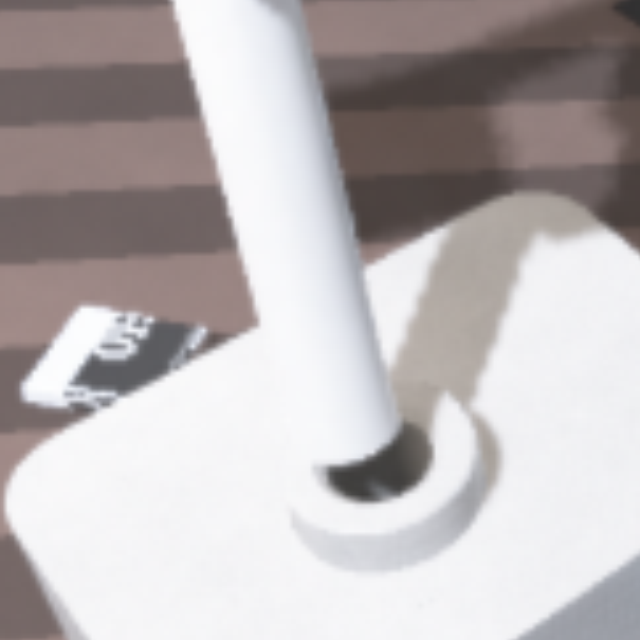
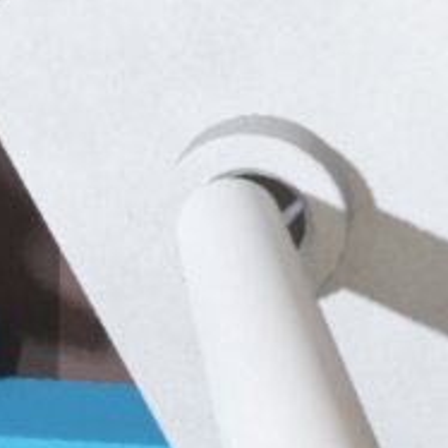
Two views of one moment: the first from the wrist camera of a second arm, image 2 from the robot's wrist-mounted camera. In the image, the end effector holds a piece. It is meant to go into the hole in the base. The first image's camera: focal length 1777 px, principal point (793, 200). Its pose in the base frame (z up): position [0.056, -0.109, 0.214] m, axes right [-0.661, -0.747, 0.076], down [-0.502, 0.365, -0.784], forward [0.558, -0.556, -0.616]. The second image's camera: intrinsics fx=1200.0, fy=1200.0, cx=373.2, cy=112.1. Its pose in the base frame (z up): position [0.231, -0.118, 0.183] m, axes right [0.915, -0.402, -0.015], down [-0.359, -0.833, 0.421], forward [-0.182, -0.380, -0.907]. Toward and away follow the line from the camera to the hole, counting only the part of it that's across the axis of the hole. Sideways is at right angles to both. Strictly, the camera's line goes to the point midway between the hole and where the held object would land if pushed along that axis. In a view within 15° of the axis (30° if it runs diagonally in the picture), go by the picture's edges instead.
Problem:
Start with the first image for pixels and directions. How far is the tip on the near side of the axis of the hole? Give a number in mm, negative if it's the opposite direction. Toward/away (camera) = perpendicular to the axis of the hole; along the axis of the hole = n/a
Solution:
1.6

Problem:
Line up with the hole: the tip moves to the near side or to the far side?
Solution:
Far side

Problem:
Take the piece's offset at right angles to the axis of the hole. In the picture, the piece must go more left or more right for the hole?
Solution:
More right

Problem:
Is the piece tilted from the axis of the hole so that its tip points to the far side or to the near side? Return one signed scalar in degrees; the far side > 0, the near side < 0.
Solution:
-17

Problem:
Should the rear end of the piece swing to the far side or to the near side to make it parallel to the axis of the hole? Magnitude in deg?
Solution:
17° to the near side
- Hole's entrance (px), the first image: (378, 452)
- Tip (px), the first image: (348, 439)
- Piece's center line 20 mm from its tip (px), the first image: (309, 284)
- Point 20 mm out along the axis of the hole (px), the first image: (347, 333)
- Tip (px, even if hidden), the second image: (228, 224)
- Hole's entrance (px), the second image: (251, 226)
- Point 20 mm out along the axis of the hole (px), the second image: (221, 307)
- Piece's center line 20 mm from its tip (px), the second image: (254, 305)
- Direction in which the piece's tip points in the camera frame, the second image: [-0.24, -0.31, 0.92]
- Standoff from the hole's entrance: 5.3 mm
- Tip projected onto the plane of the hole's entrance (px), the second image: (236, 205)
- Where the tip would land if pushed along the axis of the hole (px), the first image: (356, 469)

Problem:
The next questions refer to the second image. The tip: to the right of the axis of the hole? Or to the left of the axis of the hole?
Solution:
Left

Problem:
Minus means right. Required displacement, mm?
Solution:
-2.6 mm
